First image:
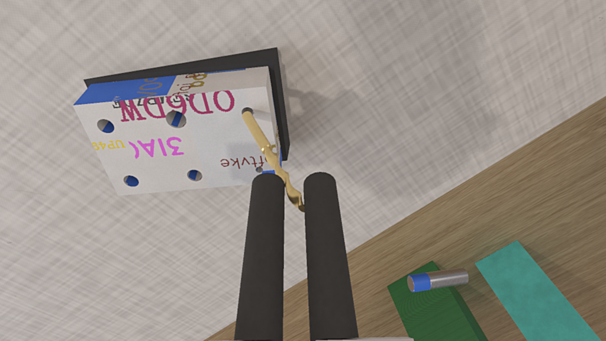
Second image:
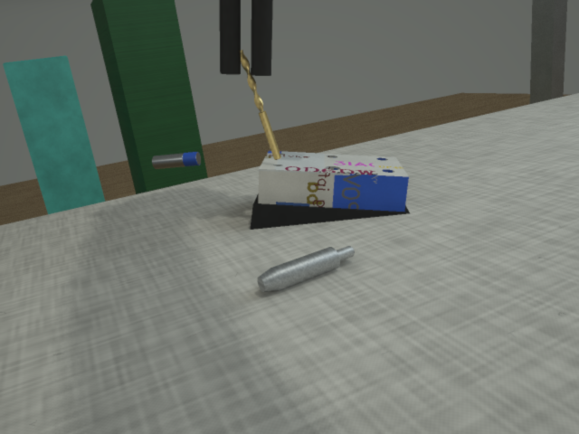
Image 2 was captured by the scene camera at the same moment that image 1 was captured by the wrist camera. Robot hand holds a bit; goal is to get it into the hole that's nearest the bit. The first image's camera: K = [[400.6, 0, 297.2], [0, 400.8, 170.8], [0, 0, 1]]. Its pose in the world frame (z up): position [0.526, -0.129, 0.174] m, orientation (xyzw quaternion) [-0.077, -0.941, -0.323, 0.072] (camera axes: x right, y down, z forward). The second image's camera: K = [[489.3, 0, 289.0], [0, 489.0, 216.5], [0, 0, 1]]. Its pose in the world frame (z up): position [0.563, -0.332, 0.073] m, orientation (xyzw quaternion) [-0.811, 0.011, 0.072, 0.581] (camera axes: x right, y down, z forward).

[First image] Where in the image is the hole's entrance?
(247, 112)

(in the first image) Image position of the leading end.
(246, 115)

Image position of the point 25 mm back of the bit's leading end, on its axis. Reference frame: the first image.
(263, 144)

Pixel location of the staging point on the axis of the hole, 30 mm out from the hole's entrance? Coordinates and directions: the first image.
(241, 150)

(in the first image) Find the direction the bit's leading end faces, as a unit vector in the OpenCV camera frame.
[-0.37, -0.57, 0.73]

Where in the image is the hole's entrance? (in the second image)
(277, 165)

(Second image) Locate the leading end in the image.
(278, 158)

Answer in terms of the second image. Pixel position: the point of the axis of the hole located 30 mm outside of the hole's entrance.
(279, 115)

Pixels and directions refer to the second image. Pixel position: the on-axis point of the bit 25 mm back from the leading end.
(264, 119)

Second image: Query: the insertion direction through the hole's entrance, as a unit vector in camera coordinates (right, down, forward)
[-0.04, 0.94, 0.33]

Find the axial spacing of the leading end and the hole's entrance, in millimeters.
4.1

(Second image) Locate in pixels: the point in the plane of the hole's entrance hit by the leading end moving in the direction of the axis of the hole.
(277, 165)

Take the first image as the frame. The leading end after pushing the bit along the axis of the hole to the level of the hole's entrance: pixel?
(247, 111)

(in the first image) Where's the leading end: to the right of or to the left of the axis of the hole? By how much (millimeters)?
0.3 mm left

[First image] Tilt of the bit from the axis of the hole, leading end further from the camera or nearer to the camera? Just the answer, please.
further

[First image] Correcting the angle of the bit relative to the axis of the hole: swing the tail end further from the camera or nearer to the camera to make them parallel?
further

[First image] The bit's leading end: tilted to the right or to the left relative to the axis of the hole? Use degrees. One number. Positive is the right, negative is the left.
-20

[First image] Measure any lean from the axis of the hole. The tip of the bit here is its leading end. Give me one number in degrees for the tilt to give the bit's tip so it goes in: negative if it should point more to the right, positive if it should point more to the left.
-20°
